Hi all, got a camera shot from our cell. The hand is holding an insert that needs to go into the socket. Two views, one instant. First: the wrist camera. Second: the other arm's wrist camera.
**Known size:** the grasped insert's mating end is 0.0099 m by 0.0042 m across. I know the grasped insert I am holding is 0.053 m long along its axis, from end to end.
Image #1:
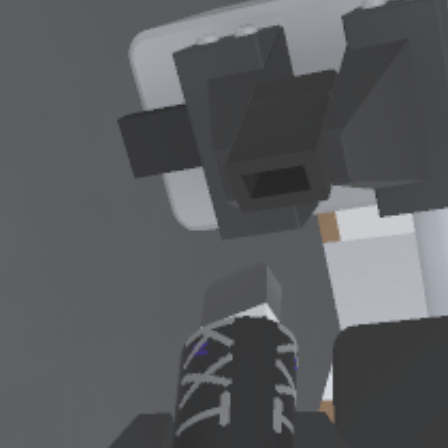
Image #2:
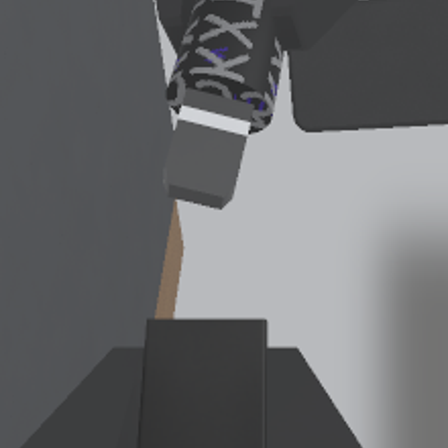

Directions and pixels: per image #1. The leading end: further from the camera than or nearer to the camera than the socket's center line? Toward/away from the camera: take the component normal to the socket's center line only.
further
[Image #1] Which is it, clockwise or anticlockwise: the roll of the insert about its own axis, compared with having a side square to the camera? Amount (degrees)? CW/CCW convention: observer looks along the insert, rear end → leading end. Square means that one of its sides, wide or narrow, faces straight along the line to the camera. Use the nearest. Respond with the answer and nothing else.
31° anticlockwise
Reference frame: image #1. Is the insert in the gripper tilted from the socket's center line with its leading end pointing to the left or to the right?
left
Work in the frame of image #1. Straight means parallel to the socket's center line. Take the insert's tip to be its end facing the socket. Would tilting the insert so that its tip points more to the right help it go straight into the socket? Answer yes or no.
yes
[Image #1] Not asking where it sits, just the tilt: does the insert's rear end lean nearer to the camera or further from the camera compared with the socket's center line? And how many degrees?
5° nearer
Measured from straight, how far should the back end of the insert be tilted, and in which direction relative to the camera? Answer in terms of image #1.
5°, away from the camera
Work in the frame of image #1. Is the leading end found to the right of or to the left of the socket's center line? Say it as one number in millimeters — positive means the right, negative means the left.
-0.5
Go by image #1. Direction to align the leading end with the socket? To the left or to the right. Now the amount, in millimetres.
0.5 mm right
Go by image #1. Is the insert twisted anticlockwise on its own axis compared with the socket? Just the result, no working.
yes
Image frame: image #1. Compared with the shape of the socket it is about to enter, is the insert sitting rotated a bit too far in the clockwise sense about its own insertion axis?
No
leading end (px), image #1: [243, 277]
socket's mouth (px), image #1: [276, 182]
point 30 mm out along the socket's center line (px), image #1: [236, 314]
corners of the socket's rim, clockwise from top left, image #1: [241, 175], [303, 165], [311, 189], [250, 199]
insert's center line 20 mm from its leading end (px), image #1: [237, 377]
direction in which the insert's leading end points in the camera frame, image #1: [-0.01, -0.67, 0.74]
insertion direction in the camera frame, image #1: [0.15, -0.70, 0.70]
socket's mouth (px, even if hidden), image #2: [208, 334]
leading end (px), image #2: [195, 197]
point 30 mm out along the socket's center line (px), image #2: [215, 145]
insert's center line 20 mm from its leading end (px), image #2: [224, 85]
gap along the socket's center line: 19.2 mm
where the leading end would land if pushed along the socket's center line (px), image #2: [189, 325]
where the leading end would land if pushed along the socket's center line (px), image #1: [268, 198]
